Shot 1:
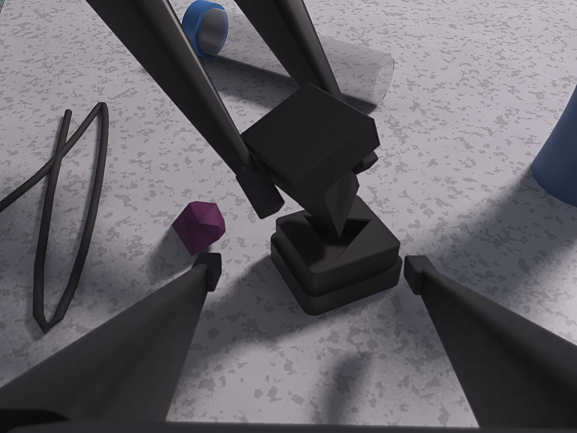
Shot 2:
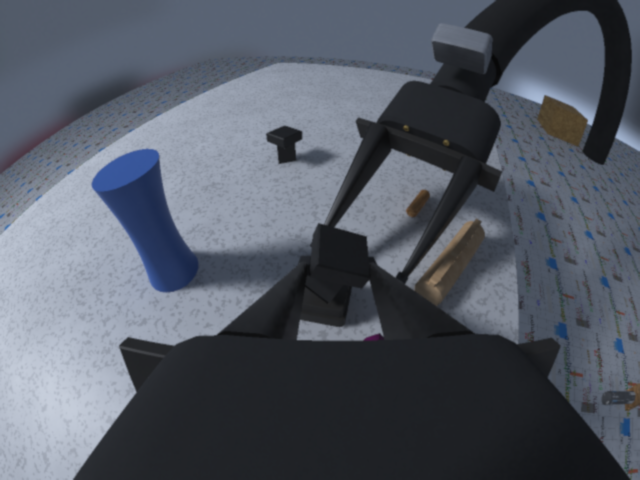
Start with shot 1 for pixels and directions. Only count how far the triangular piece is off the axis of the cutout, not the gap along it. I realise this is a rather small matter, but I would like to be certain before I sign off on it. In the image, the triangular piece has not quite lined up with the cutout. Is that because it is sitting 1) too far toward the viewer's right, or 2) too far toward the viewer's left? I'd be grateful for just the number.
2

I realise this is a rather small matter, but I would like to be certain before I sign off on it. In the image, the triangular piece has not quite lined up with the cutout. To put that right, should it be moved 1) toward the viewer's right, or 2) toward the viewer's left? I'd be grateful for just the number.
1

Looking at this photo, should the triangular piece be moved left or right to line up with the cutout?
It should be moved right.

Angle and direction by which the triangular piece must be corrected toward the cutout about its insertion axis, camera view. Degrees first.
11° clockwise

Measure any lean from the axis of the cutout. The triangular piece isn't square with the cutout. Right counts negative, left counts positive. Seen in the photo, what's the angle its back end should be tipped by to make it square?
-16°

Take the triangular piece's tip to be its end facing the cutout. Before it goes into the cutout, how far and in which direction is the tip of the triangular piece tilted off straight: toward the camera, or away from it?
12° away from the camera

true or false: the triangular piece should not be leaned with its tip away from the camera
true

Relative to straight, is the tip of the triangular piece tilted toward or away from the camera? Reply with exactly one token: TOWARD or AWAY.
AWAY

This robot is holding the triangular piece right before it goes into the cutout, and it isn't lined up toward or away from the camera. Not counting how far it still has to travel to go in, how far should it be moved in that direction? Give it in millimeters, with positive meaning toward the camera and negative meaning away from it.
+3.4 mm

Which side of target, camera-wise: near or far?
Far.
